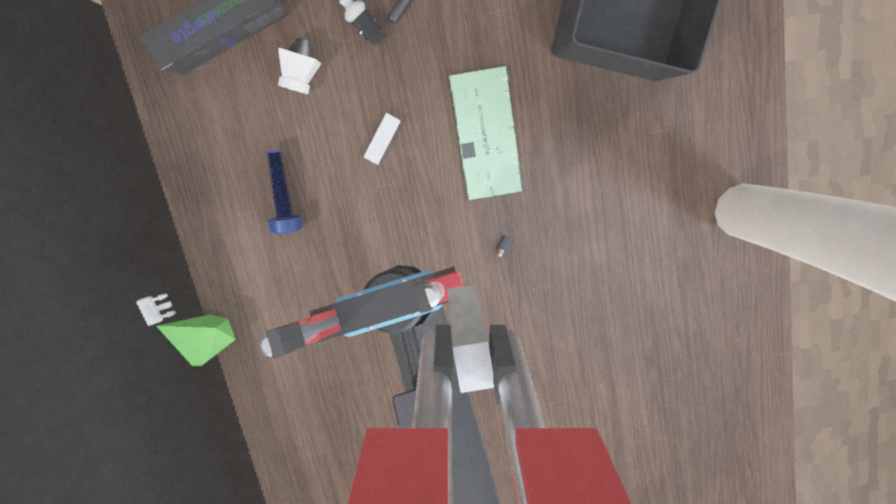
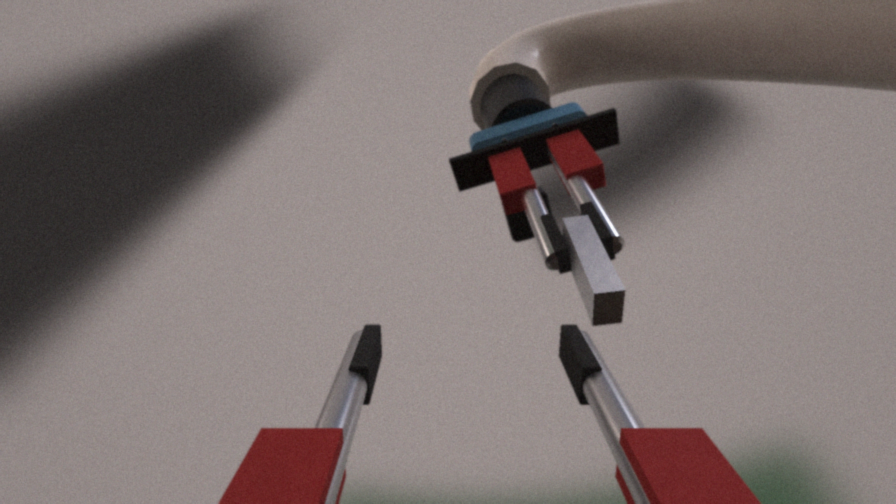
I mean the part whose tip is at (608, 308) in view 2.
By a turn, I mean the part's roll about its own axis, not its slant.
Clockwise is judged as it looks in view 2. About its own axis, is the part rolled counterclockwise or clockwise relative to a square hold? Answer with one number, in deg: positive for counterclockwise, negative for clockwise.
-10

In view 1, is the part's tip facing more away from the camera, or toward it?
away
